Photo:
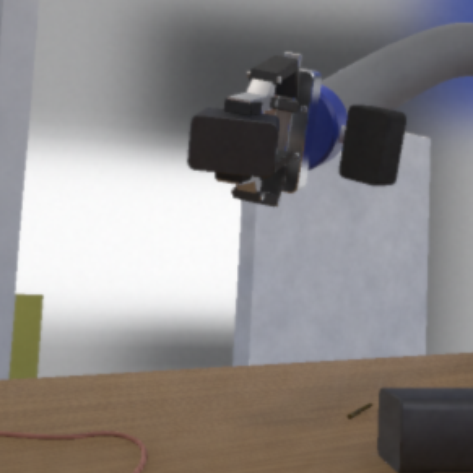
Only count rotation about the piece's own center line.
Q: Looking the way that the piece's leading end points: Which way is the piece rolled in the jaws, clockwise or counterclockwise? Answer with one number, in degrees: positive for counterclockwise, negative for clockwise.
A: -2
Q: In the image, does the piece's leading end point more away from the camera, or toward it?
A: Toward
